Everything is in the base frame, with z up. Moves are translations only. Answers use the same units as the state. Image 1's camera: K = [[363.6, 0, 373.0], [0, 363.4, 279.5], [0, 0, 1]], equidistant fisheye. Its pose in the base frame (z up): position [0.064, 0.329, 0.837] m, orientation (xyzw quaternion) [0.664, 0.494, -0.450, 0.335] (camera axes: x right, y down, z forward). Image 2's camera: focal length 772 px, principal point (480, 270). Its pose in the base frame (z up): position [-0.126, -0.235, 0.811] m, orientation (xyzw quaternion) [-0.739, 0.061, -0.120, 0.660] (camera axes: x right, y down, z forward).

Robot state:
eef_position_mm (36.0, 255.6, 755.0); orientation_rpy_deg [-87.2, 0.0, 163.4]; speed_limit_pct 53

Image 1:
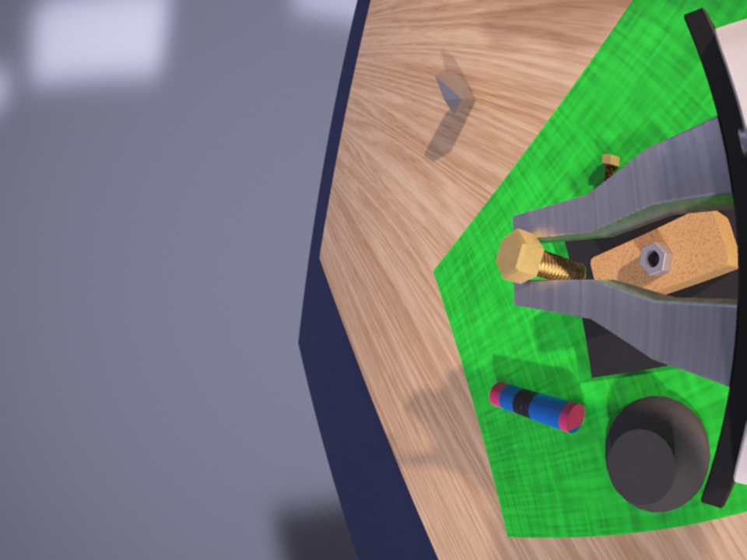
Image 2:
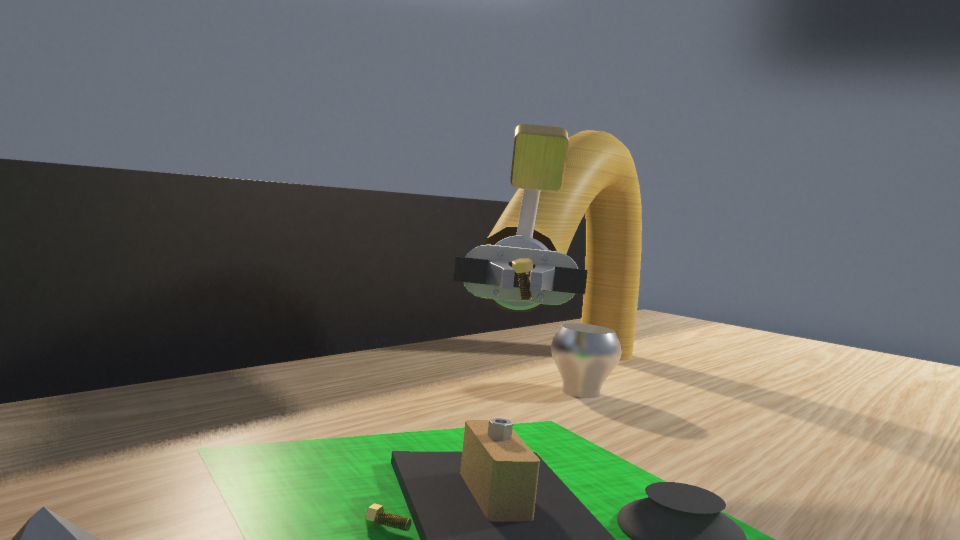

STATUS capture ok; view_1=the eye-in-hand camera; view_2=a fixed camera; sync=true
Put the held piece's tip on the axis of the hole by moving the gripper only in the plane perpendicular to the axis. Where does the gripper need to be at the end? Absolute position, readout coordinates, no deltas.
(24.1, 247.0, 755.0)

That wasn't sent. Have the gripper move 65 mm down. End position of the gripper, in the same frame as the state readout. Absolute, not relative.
(36.0, 255.6, 690.0)
